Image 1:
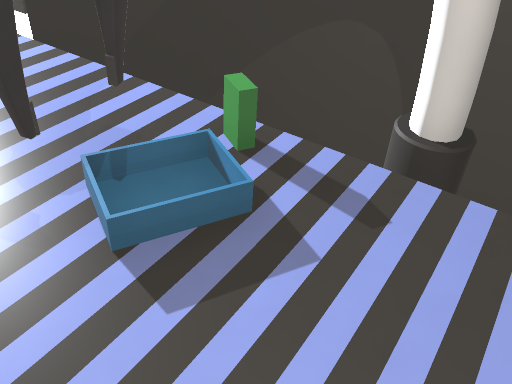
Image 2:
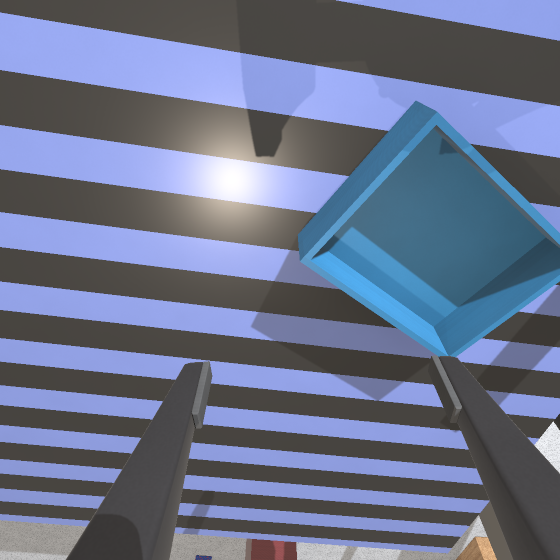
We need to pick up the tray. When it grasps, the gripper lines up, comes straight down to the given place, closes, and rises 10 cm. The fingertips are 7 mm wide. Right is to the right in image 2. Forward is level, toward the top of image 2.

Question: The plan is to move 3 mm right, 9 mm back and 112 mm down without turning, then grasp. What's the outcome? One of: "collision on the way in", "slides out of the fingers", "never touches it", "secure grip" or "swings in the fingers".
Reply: secure grip
